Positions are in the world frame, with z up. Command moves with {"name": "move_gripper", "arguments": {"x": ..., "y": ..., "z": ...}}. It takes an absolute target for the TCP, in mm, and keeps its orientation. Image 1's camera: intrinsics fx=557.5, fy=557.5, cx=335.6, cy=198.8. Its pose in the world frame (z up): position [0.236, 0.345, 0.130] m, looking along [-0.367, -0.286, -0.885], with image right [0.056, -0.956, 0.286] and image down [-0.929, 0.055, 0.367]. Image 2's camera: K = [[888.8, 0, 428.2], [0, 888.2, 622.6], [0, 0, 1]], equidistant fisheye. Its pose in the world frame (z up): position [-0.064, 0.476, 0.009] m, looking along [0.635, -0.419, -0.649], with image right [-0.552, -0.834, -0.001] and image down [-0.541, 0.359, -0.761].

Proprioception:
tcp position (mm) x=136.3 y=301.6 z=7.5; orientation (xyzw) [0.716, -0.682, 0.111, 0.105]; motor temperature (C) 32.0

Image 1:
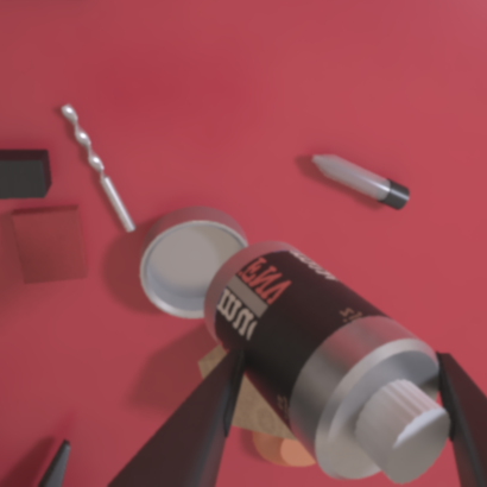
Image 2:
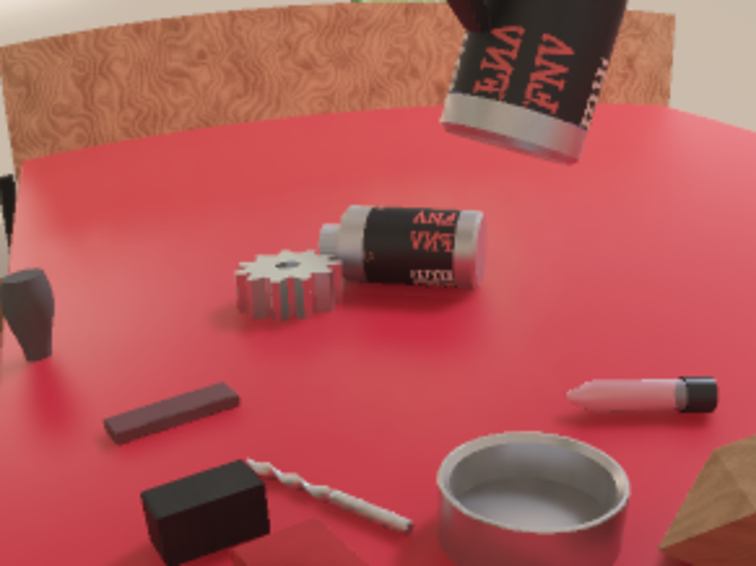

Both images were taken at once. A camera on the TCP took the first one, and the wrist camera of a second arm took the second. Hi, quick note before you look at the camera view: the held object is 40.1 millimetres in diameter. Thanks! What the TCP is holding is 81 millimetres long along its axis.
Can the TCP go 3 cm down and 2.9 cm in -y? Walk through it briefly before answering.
Now at x=136.3 y=301.6 z=7.5
Move by x=0.0 y=-29.0 z=-30.0
x: 136.3 + 0.0 = 136.3
y: 301.6 - 29.0 = 272.6
z: 7.5 - 30.0 = -22.5
=> {"name": "move_gripper", "arguments": {"x": 136.3, "y": 272.6, "z": -22.5}}
